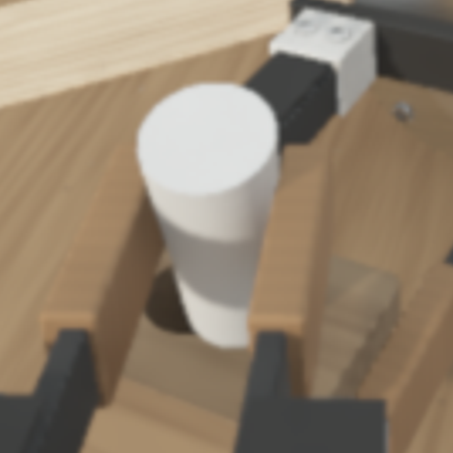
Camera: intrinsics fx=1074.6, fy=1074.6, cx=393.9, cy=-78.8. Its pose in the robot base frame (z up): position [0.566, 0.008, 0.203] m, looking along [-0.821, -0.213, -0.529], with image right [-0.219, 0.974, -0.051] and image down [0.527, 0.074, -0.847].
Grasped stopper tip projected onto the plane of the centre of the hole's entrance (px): (241, 323)
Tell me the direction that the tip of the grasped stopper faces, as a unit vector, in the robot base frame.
[-0.14, -0.07, -0.99]
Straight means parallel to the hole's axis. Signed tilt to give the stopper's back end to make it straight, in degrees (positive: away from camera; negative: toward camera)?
+17.0°
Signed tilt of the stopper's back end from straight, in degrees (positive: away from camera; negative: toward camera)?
-17.0°
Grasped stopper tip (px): (239, 298)
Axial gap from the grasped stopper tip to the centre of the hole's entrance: 5 mm
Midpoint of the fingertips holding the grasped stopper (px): (227, 185)
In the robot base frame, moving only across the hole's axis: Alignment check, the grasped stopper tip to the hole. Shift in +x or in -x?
-x
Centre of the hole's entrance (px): (197, 294)
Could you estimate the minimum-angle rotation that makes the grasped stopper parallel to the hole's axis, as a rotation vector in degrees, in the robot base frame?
[4, -17, 1]
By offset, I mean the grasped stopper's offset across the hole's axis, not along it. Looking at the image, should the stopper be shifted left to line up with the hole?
Yes
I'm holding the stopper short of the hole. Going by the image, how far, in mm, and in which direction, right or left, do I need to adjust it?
6 mm, left
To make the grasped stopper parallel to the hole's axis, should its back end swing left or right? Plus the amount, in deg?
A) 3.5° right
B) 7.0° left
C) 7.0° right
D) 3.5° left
A
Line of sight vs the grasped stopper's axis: 31.0°
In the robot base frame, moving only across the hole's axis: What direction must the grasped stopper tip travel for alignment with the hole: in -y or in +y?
-y
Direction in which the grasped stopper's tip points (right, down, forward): [0.01, 0.76, 0.65]
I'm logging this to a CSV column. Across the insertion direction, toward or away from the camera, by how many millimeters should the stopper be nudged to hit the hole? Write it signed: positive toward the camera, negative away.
-7
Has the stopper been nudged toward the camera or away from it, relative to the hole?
Toward it
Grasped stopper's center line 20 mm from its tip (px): (223, 217)
